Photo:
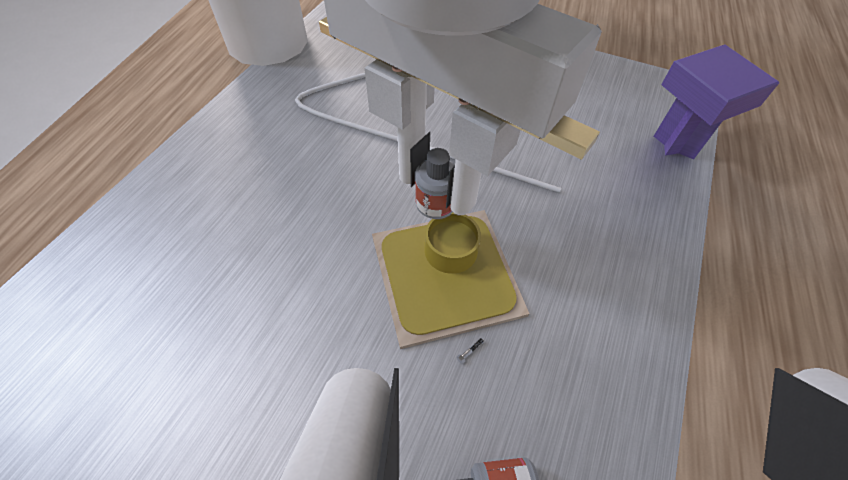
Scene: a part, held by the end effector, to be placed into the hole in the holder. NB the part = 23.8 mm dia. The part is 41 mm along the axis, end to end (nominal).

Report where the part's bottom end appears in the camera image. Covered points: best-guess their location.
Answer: [435, 204]
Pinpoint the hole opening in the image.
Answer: [453, 234]
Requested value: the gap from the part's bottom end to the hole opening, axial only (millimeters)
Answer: 20 mm
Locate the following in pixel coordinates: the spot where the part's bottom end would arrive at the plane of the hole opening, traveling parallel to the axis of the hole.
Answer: [434, 223]
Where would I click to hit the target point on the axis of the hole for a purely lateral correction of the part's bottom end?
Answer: [455, 215]
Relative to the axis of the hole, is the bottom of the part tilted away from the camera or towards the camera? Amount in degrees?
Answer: Away, 1°
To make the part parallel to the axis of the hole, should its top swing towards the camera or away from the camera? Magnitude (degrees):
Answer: Away, 1°
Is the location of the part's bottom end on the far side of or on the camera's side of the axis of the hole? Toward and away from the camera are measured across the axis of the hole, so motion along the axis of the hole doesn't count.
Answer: Far side
